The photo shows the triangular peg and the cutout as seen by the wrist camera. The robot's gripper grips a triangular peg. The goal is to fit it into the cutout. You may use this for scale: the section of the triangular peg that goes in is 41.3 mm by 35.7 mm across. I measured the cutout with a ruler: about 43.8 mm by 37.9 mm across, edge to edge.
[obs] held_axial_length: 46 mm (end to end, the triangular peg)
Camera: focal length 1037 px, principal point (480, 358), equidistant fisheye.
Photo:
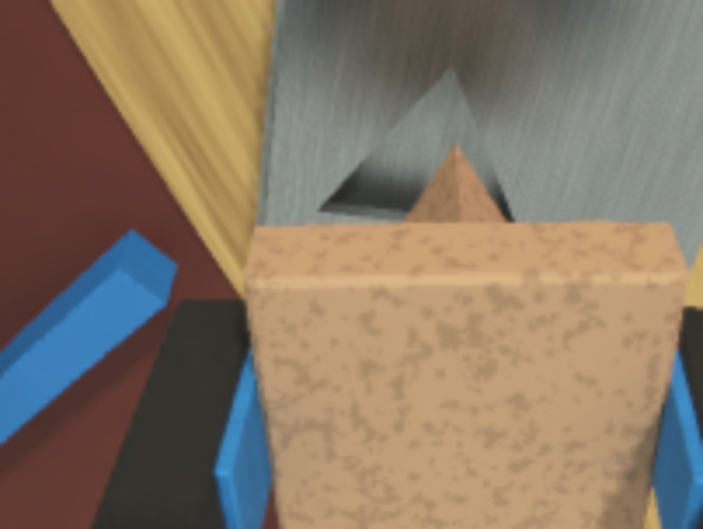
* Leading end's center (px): (454, 265)
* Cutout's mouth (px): (429, 174)
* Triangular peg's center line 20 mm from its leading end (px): (458, 335)
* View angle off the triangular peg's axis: 33°
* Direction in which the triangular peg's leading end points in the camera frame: [-0.05, -0.62, 0.78]
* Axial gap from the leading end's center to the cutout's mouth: 35.9 mm
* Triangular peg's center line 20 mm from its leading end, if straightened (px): (458, 344)
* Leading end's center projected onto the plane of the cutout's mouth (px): (448, 154)
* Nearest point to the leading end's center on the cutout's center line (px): (432, 287)
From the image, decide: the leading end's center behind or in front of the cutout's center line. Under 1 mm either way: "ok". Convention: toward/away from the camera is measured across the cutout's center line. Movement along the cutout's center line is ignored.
In front
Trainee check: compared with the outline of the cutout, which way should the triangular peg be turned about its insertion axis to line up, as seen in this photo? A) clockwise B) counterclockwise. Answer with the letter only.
A
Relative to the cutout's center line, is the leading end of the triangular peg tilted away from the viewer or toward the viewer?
Away
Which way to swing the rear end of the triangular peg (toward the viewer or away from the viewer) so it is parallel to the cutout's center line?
Away
